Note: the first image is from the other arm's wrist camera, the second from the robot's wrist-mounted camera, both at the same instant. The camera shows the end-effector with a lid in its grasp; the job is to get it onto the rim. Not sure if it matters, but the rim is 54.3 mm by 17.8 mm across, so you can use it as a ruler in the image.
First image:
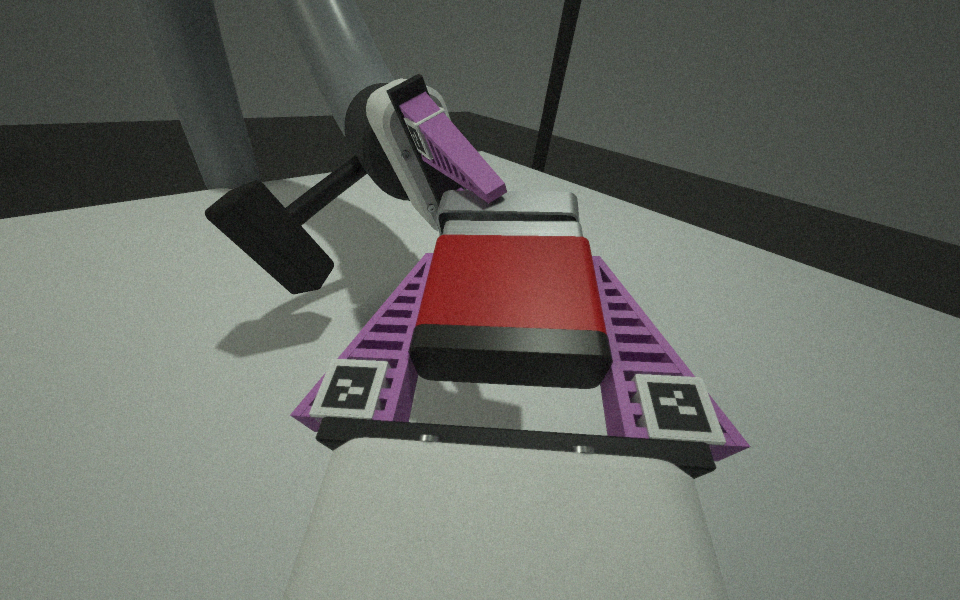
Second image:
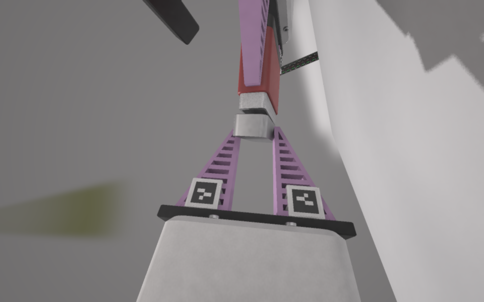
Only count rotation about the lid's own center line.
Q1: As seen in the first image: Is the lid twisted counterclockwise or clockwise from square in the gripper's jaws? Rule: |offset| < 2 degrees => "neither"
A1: Clockwise
